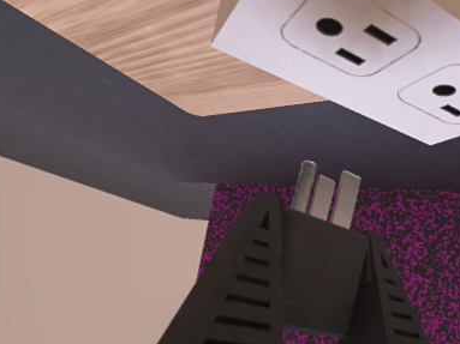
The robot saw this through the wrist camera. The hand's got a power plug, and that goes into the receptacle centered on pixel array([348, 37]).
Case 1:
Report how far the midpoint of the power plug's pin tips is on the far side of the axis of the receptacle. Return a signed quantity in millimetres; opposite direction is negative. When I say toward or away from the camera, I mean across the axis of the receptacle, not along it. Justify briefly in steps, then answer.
Tip at (325, 170), receptacle at (348, 37)
Gap along the axis ≈ 27.7 mm
Pushed straight in, it lands at (340, 85)
Its miss has a component of 47.8 px farther from the camera
Scale that way ≈ 2.0 px/mm
Offset = 47.8 / 2.0 = 23.9 mm
=> 23.9

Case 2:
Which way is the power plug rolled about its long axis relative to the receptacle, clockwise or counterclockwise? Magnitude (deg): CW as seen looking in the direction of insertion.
4 degrees clockwise

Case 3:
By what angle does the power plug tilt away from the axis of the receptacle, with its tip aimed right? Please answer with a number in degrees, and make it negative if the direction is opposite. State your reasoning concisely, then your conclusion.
Tip at (325, 170)
30 mm back along its center line: (301, 266)
If it were straight, that would be at (309, 268)
The difference has a component of 7.5 px left
At about 3.43 px/mm, that's 7.5 / 3.43 = 2.2 mm
Its back end leans asin(2.2 / 30) = 4° that way, so its tip points right
=> 4

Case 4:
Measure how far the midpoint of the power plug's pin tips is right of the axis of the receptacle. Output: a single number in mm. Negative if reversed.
-0.1
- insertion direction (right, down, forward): [0.16, -0.98, 0.14]
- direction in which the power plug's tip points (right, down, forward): [0.24, -0.96, 0.12]
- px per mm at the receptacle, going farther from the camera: 2.5
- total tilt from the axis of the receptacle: 4 degrees
